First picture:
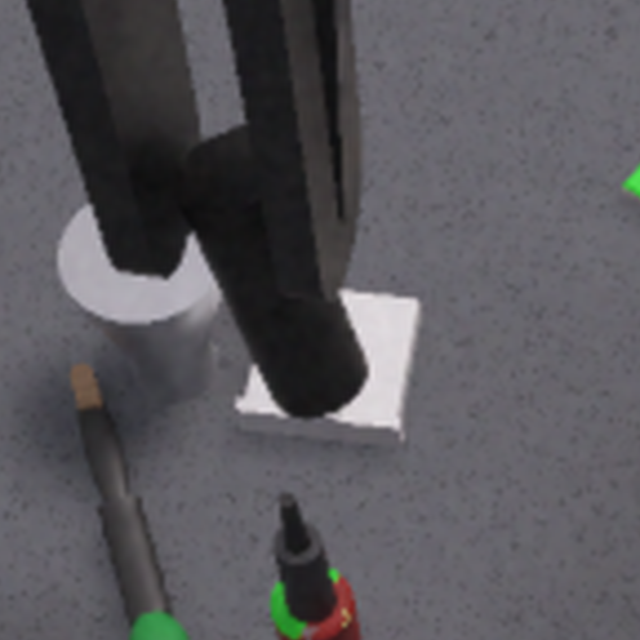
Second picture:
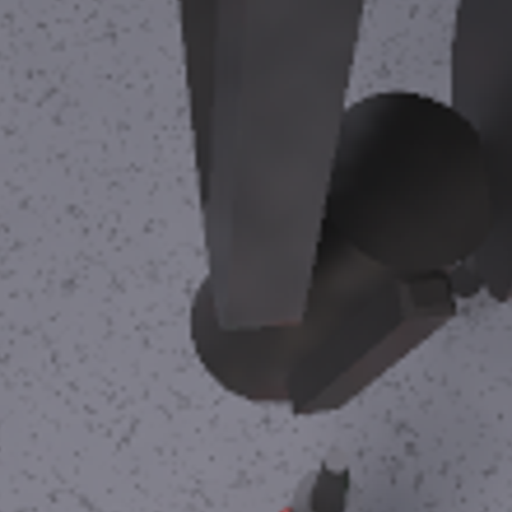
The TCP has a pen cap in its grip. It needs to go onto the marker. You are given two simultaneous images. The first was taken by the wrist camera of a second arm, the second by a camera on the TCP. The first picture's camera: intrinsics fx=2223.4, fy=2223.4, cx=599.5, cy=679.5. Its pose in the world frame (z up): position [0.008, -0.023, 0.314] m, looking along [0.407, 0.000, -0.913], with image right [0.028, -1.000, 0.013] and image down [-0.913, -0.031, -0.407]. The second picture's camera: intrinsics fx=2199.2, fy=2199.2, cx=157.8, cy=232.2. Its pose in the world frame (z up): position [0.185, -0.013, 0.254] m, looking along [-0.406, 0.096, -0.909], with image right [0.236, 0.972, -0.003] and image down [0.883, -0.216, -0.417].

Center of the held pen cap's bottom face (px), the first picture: (319, 380)
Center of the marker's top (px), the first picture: (287, 499)
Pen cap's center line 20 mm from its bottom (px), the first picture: (260, 247)
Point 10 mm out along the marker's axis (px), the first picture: (276, 457)
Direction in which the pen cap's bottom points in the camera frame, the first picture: [0.18, 0.53, 0.82]
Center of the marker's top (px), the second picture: (336, 460)
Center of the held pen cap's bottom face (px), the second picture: (265, 328)
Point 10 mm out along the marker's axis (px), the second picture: (346, 418)
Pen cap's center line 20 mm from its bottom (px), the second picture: (353, 237)
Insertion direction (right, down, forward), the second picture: [0.00, 0.42, 0.91]
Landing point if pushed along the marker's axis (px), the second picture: (250, 463)
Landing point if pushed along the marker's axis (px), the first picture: (345, 512)

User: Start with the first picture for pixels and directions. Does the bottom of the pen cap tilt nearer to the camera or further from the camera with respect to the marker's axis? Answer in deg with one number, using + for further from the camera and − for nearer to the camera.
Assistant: -11

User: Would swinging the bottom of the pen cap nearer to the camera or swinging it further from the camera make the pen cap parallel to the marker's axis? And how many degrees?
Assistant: 11° further

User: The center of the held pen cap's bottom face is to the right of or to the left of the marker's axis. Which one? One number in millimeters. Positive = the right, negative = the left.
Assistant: 6

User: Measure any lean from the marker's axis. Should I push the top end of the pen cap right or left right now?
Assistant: Right

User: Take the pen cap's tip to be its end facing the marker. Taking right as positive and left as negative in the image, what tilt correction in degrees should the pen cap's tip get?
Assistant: -9°

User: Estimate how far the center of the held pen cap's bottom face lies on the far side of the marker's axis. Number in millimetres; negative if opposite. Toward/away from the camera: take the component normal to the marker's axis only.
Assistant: -3

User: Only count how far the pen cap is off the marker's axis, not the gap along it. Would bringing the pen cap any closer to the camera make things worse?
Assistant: Yes
